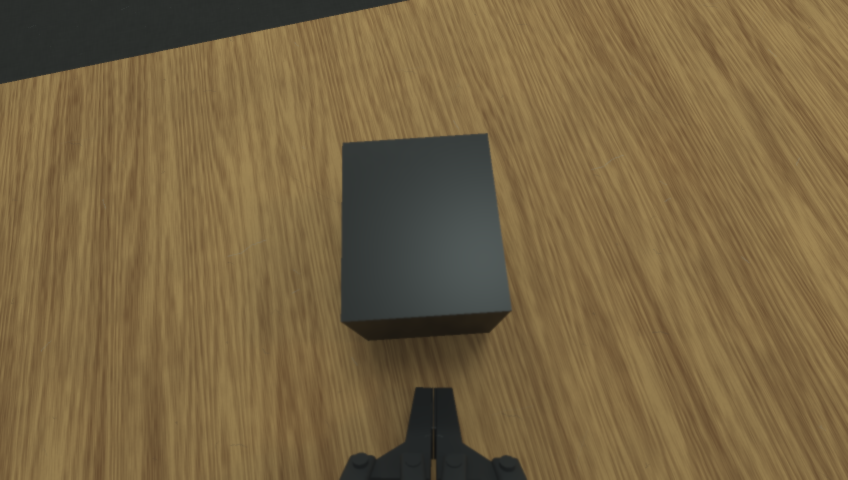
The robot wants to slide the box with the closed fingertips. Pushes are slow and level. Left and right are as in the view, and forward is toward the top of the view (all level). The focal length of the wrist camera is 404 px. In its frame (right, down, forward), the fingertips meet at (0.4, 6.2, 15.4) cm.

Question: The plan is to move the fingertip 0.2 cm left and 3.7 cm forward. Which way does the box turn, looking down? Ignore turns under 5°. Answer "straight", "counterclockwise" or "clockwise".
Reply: straight

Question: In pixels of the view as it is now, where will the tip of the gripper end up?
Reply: (428, 305)

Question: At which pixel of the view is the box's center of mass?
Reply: (422, 246)

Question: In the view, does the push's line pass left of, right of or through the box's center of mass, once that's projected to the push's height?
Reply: Through it
